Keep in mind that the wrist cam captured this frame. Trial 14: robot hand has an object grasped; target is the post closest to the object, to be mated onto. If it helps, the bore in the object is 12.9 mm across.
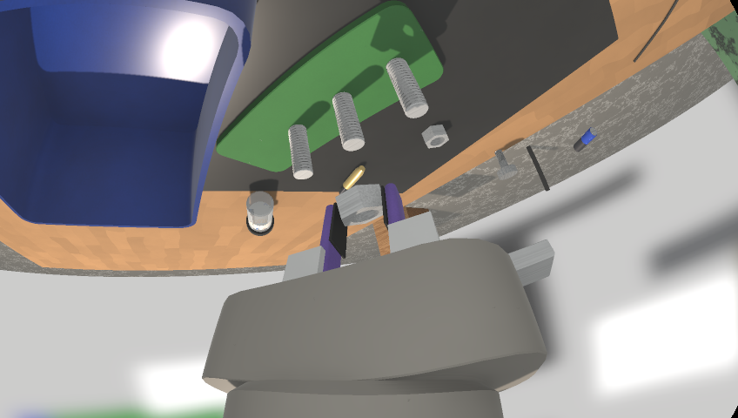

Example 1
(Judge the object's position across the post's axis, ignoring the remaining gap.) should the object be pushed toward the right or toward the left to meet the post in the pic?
toward the right

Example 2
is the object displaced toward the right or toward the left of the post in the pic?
toward the left

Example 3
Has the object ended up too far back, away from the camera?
No

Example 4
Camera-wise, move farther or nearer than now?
Farther

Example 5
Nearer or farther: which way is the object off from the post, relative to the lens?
Nearer

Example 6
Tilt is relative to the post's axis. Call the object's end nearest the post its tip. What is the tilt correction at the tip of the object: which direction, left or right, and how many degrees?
Right, 4°

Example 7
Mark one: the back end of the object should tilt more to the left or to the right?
left
